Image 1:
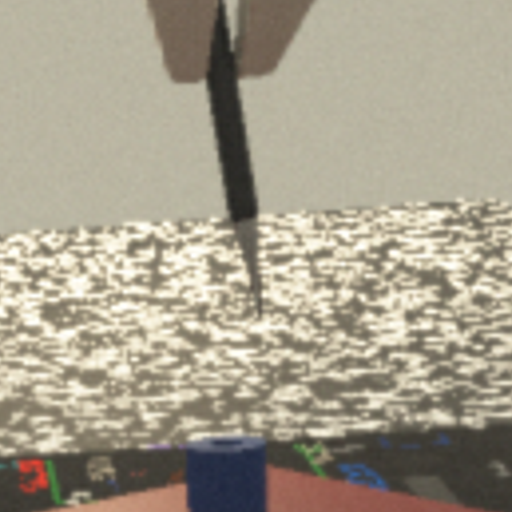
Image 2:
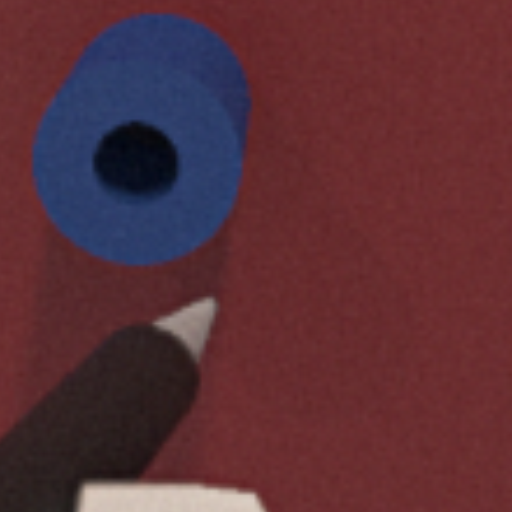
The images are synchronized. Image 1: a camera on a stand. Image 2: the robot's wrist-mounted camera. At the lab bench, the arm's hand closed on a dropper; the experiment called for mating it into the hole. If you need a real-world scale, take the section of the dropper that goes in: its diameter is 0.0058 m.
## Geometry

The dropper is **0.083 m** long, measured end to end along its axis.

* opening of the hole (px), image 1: [226, 442]
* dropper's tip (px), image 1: [261, 320]
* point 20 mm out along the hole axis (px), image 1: [224, 359]
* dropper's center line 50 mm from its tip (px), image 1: [225, 105]
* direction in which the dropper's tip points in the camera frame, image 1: [0.20, 0.95, 0.22]
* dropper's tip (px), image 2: [209, 306]
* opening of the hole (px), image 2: [136, 164]
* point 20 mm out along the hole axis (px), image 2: [114, 222]
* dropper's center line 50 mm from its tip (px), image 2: [49, 485]
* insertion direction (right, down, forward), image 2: [0.01, -0.24, 0.97]
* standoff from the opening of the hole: 29.0 mm
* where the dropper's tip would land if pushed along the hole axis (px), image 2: [225, 208]
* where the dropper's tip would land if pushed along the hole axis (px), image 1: [263, 442]
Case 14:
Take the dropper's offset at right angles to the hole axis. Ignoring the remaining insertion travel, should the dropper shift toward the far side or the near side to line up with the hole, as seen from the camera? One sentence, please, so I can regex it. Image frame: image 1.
It should shift toward the far side.
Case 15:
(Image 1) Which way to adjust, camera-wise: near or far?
Far.
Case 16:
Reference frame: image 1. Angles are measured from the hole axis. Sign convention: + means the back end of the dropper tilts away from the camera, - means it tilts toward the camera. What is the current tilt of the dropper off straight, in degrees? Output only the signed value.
+5
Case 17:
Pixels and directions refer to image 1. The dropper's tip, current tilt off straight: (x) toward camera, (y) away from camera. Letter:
x
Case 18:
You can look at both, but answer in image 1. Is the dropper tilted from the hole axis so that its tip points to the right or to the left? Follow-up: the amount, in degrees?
right, 8°
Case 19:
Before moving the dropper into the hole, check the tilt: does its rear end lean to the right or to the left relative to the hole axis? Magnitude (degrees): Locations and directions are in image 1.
left, 8°
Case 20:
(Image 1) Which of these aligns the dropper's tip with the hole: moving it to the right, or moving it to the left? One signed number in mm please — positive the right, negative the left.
-8.9
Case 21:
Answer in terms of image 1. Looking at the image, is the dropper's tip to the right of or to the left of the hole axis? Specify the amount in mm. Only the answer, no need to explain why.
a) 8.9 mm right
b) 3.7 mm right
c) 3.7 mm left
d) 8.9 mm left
a
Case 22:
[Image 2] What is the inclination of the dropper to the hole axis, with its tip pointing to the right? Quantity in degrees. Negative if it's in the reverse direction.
+7
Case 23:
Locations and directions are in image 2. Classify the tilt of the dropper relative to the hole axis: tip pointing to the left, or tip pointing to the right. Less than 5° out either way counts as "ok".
right
